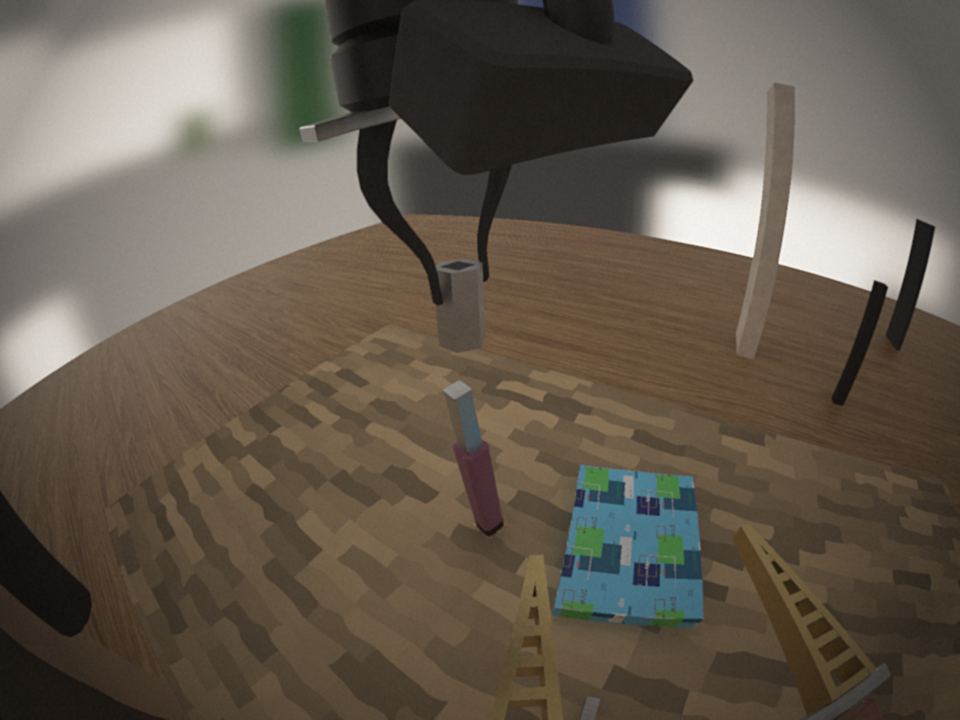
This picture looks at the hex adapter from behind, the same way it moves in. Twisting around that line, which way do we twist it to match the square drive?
Clockwise.
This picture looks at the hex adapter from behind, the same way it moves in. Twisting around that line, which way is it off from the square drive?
Counterclockwise.
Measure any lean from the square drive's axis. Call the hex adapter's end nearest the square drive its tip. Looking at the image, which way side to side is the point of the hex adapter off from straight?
Left
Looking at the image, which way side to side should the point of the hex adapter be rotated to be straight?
Right
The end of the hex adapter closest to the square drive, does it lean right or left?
It leans left.
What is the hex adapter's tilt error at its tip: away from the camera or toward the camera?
The tip is off by 4.6° toward the camera.
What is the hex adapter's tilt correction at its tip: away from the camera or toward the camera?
The tip needs 4.6° away from the camera.
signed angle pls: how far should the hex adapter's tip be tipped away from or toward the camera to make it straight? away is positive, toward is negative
+4.6°
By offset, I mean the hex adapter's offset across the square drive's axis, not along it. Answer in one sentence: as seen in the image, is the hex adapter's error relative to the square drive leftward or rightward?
Its error is rightward.
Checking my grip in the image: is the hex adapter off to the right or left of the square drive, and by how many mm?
Right, 9 mm
